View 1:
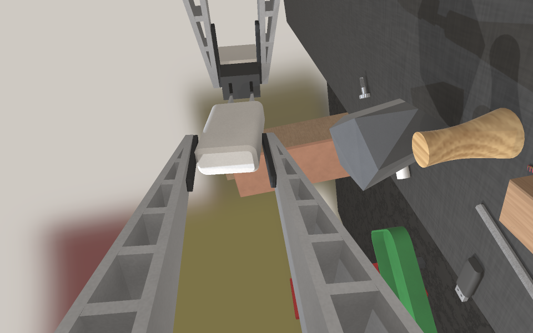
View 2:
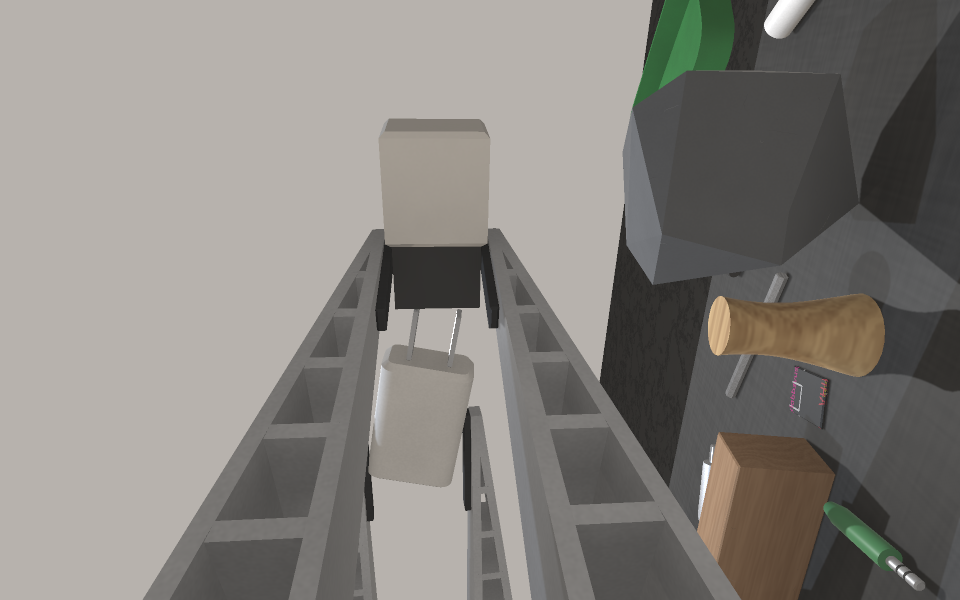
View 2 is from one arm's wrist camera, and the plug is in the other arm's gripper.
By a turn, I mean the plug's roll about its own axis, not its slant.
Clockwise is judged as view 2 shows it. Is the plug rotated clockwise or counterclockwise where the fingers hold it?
Clockwise

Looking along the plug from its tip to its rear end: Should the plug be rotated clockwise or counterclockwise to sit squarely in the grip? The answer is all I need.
Counterclockwise

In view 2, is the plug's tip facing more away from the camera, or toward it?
Toward

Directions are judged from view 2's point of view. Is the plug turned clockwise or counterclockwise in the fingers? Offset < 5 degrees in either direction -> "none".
Clockwise

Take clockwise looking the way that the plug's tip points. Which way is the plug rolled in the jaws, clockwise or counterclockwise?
Counterclockwise

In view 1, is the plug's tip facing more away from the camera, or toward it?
Away
